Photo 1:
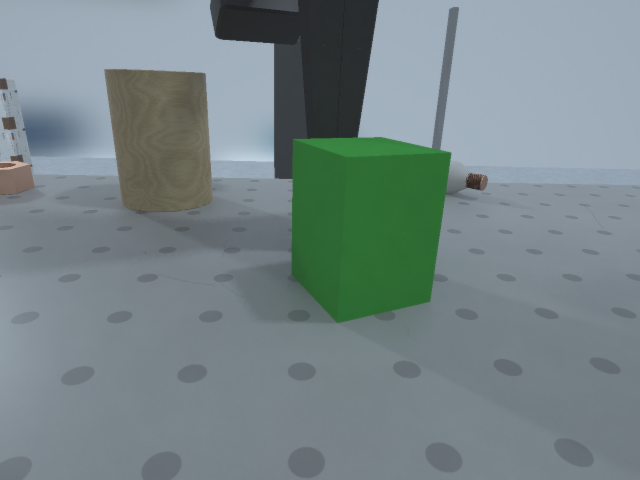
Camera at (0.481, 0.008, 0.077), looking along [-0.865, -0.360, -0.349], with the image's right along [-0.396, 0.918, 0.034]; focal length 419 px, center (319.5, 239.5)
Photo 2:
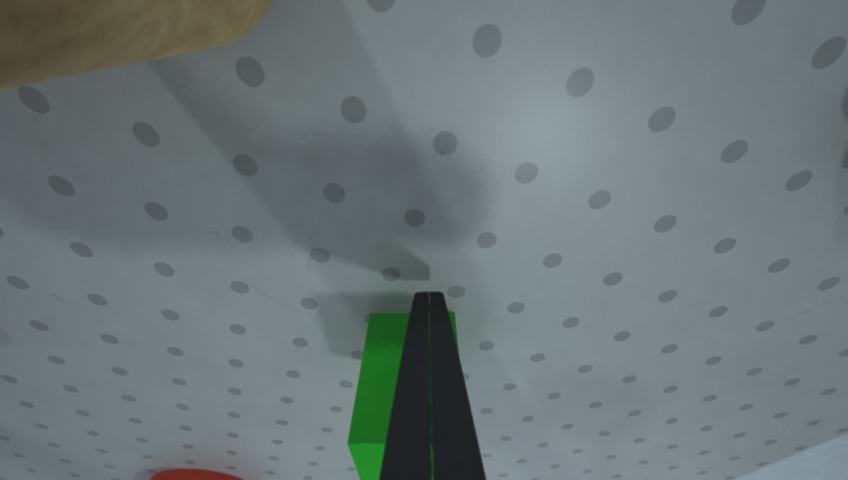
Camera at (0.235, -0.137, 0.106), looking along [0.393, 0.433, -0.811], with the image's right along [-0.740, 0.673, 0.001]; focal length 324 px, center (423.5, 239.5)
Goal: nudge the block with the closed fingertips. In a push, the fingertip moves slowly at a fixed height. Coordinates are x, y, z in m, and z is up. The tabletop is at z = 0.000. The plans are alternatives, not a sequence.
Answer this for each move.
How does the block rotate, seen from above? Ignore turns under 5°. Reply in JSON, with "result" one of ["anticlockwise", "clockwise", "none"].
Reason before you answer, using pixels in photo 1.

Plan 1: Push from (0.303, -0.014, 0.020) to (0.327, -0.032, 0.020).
Center of mass: (361, 220)
Path: (431, 228) to (376, 238)
Looking along the push, its line passes 0.001 m left of the center of mass.
That leaves almost no lever to turn it.
Answer: {"result": "none"}

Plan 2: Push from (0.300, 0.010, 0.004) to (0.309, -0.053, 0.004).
Center of mass: (361, 220)
Path: (482, 269) to (341, 250)
Looking along the push, its line passes 0.026 m right of the center of mass.
Pushing on the right turns it counterclockwise.
Answer: {"result": "anticlockwise"}

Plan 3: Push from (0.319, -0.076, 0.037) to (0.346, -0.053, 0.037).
Center of mass: (361, 220)
Path: (286, 181) to (308, 202)
Looking along the push, its line passes 0.022 m right of the center of mass.
Pushing on the right turns it counterclockwise.
Answer: {"result": "anticlockwise"}
